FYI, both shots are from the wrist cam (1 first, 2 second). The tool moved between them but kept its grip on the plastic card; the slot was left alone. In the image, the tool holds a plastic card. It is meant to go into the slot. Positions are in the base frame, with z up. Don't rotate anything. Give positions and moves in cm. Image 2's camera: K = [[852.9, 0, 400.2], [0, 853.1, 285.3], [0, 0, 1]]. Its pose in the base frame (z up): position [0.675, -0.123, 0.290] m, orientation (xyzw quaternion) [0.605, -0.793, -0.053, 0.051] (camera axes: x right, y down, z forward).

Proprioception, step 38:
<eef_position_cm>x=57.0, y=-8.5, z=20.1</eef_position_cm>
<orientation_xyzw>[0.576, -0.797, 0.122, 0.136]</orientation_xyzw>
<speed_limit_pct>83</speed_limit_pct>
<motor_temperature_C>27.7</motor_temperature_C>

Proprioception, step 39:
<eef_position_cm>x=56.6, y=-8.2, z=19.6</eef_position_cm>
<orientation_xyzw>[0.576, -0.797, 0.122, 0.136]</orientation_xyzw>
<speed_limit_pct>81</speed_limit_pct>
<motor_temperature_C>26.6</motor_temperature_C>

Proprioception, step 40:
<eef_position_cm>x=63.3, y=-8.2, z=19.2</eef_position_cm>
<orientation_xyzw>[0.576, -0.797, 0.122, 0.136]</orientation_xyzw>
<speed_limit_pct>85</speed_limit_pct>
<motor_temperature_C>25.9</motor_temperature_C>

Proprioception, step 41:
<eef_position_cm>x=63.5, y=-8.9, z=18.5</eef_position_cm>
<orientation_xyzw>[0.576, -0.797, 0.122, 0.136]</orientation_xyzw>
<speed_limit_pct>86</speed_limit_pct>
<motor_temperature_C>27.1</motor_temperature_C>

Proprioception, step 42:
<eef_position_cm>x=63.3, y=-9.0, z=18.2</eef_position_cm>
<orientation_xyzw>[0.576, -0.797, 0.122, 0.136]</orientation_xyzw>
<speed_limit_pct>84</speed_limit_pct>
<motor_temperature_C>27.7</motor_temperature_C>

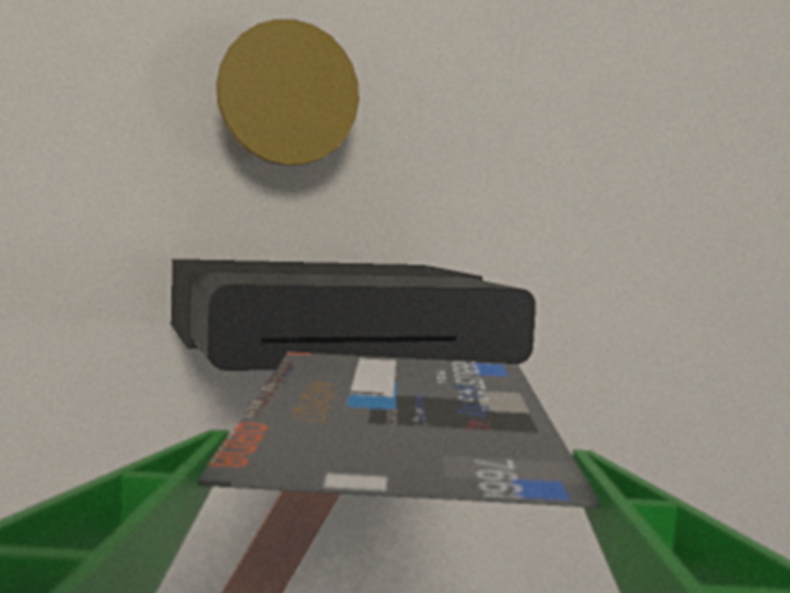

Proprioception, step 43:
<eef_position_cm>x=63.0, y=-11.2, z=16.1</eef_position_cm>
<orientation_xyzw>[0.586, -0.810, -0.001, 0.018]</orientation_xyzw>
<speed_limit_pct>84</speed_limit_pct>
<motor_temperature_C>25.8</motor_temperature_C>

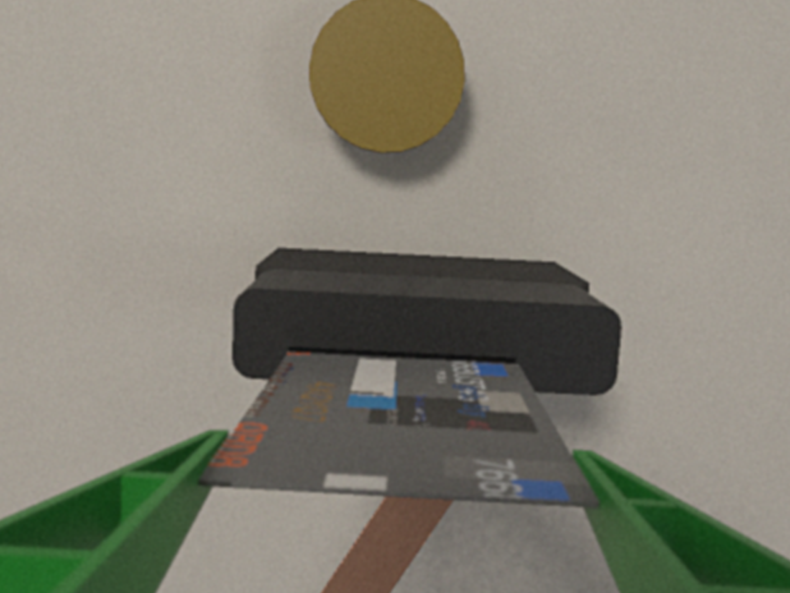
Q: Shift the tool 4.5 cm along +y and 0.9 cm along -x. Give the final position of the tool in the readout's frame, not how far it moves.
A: x=62.1, y=-6.7, z=16.1
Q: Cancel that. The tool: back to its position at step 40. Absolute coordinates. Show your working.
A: Now at x=63.0, y=-11.2, z=16.1
Move by x=0.3, y=3.0, z=3.1
x: 63.0 + 0.3 = 63.3
y: -11.2 + 3.0 = -8.2
z: 16.1 + 3.1 = 19.2
Answer: x=63.3, y=-8.2, z=19.2
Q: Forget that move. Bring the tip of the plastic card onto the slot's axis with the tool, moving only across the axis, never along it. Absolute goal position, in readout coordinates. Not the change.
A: x=63.0, y=-11.2, z=16.1
